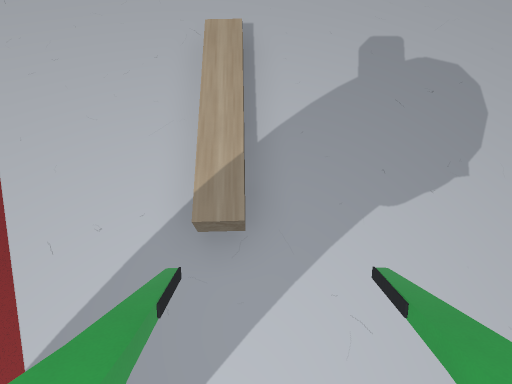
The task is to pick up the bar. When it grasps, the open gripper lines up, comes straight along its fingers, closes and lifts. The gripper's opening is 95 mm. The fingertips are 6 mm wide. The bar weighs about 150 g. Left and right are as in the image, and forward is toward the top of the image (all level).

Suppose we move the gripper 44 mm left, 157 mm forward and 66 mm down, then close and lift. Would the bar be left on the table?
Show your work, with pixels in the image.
Open fingertips: (168, 111) and (271, 110)
Their height above the table: 25 mm
Way in: clear.
The fingers overlap it by 3 mm from their tips.
Width at the pads: 40 mm
Once gripped, the pads press on it head-on.
Weight: about 150 g
Center of mass: (222, 111)
The pads can hold that.
Answer: No.

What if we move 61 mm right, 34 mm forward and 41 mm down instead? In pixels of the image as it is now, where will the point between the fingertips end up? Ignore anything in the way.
(361, 230)

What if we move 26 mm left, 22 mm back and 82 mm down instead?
(234, 322)

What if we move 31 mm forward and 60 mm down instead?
(270, 242)

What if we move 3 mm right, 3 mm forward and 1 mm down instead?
(281, 267)
